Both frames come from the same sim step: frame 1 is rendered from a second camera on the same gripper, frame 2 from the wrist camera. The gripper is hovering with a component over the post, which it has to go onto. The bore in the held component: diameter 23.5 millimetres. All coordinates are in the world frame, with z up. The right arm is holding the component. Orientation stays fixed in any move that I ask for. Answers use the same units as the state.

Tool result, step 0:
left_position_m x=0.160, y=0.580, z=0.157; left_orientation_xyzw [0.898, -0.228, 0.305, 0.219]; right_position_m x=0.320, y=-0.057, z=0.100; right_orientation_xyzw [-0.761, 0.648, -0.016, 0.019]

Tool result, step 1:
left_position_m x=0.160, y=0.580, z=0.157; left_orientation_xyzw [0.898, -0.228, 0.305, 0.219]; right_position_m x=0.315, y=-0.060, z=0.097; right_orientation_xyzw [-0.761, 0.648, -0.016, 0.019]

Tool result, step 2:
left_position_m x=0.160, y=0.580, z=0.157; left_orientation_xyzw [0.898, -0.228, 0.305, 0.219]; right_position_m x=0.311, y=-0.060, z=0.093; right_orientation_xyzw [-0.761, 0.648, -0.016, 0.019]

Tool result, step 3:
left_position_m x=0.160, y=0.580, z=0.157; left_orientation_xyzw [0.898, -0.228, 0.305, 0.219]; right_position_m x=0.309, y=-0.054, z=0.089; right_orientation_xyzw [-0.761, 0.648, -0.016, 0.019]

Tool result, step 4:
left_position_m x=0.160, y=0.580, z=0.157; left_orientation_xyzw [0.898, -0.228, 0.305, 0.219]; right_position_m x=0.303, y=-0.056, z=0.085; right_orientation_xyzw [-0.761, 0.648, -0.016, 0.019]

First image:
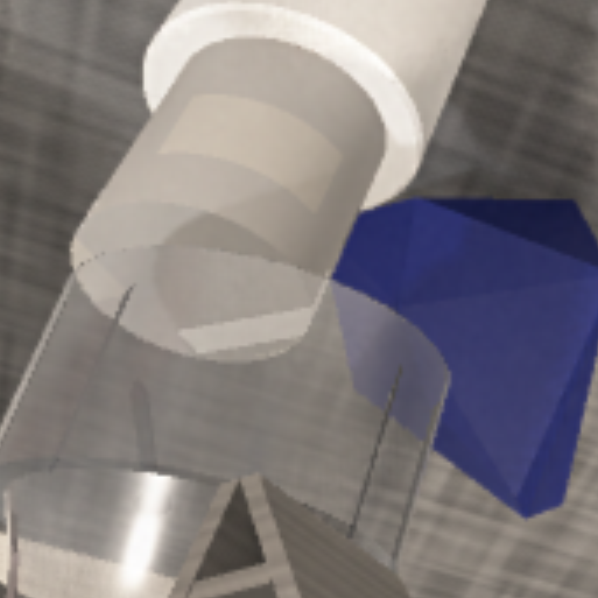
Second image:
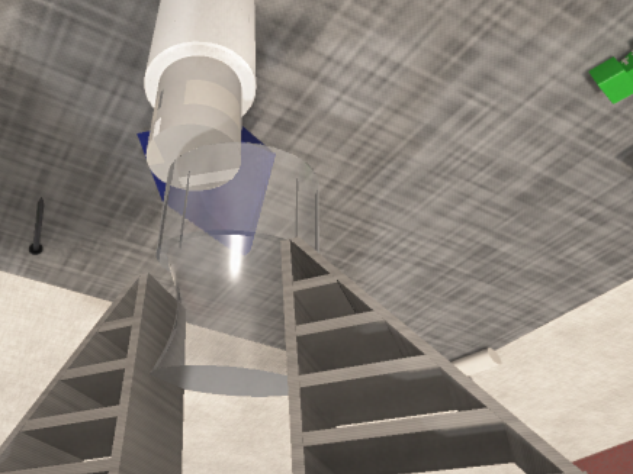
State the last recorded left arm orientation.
[0.898, -0.228, 0.305, 0.219]

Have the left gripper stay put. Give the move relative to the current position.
x=0.000, y=0.000, z=0.000

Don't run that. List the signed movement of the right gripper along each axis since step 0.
x=-0.017, y=0.001, z=-0.015

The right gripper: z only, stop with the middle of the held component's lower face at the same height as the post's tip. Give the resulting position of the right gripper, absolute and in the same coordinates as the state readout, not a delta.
x=0.303, y=-0.056, z=0.075
